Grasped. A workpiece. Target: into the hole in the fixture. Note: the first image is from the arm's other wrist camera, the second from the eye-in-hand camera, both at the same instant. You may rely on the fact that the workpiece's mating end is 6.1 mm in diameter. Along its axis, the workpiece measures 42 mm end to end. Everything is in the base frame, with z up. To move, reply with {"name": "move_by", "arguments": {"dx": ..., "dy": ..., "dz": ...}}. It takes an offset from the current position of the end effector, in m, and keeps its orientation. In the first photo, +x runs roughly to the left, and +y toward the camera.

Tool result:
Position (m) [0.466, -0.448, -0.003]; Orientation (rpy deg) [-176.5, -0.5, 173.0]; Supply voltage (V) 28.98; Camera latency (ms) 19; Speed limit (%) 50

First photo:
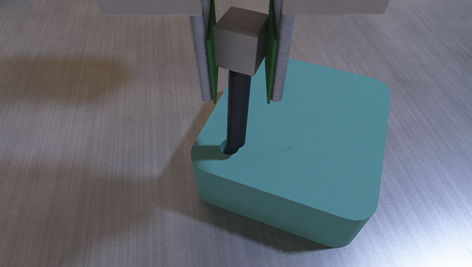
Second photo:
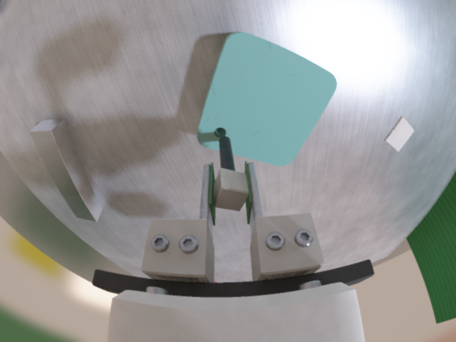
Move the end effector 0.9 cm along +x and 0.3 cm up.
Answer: {"name": "move_by", "arguments": {"dx": 0.009, "dy": 0.000, "dz": 0.003}}

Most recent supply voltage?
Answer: 28.98 V
